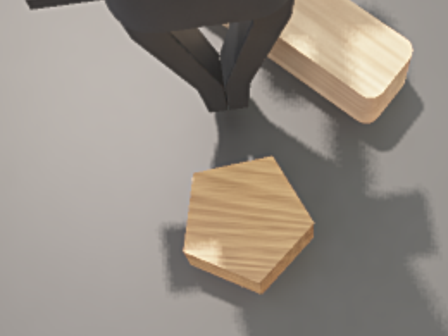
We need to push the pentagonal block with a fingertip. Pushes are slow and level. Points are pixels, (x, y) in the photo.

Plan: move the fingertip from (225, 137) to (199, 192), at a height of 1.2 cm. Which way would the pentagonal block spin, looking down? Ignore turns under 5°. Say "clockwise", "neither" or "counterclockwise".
counterclockwise
